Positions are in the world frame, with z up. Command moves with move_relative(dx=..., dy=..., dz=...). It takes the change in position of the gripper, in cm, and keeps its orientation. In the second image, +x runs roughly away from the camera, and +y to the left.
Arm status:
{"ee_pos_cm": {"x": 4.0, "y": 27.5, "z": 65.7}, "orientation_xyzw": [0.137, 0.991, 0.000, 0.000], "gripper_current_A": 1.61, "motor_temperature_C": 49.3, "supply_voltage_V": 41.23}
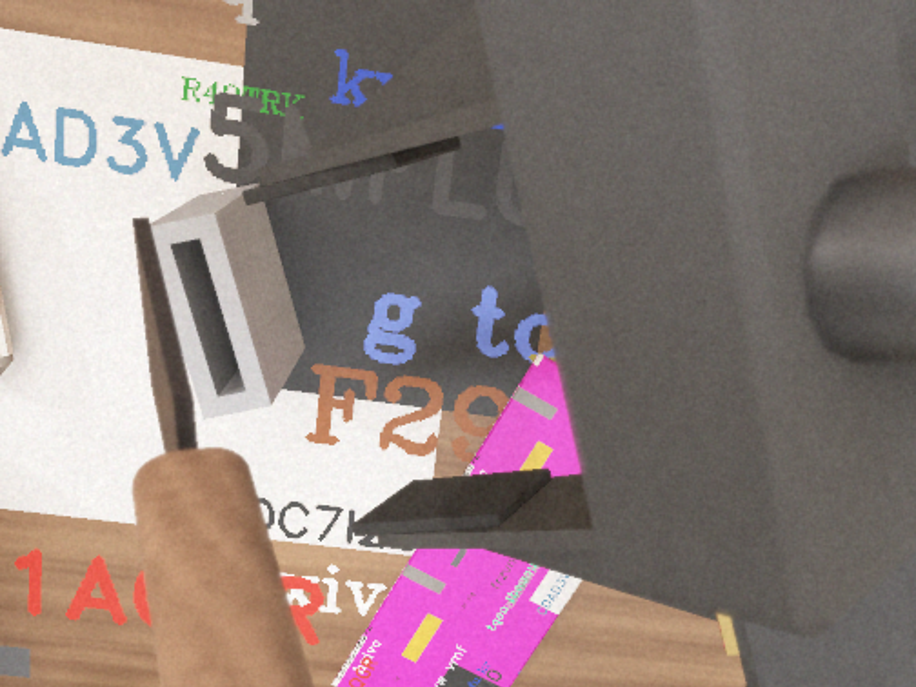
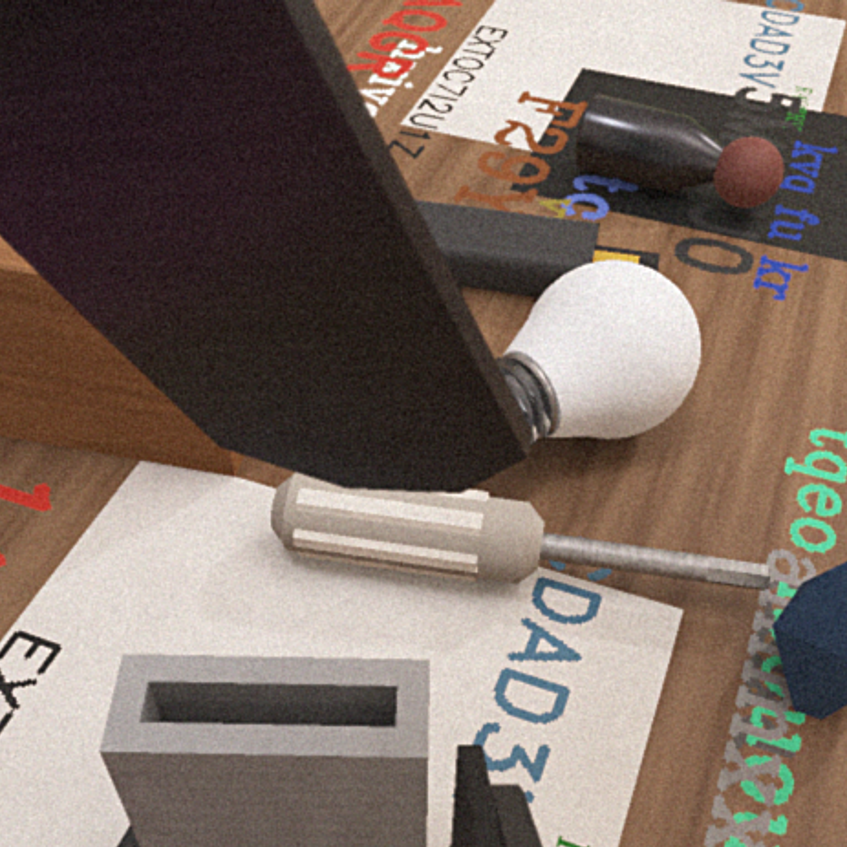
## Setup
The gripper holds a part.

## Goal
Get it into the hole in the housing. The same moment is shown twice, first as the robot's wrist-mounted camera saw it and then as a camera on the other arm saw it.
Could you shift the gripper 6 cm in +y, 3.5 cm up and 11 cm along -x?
move_relative(dx=-11.0, dy=6.0, dz=3.5)
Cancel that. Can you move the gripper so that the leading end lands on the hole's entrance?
move_relative(dx=0.6, dy=1.5, dz=-4.3)
